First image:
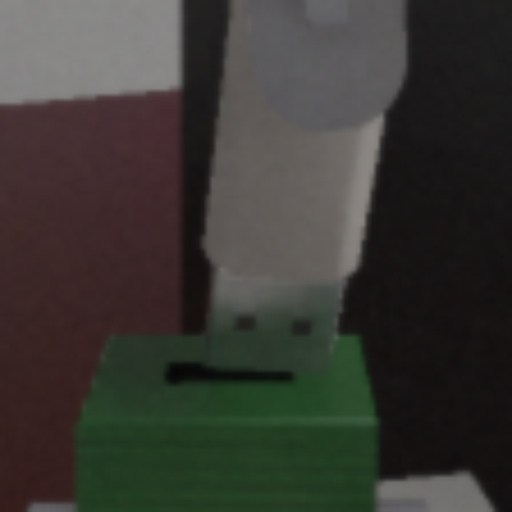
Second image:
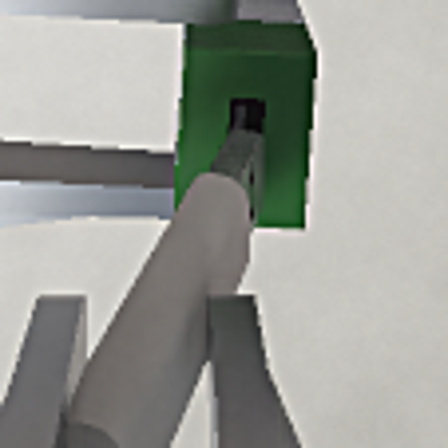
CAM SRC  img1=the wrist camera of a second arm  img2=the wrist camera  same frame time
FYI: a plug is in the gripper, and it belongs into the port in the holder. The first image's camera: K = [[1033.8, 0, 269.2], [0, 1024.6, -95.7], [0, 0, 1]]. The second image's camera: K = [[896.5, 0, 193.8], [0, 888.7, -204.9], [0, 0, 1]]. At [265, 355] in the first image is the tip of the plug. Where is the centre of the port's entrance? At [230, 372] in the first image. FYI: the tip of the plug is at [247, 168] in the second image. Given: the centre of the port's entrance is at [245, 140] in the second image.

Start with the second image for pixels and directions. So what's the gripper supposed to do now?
Tilt the plug's tail end 21.0 deg to the right and 3.0 deg toward the viewer, pivoting on its tip. Roll it 3.4 deg clockwise, as seen from its tail end. Shift the plug 0.0034 m toward the viewer. Then slide it straight in.
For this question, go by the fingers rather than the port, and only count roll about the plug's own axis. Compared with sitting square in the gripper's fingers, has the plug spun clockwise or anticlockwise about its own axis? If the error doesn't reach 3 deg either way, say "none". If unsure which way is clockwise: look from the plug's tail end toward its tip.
none
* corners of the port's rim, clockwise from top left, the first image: [168, 361], [294, 361], [296, 383], [163, 384]
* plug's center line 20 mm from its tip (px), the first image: [291, 180]
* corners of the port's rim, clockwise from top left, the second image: [230, 97], [265, 99], [259, 183], [224, 181]
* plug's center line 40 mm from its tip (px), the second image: [132, 399]
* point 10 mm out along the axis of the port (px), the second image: [250, 177]
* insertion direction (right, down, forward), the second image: [-0.01, -0.09, 1.00]
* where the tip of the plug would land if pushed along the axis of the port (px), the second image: [247, 163]
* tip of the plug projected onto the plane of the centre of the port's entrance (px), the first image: [265, 369]
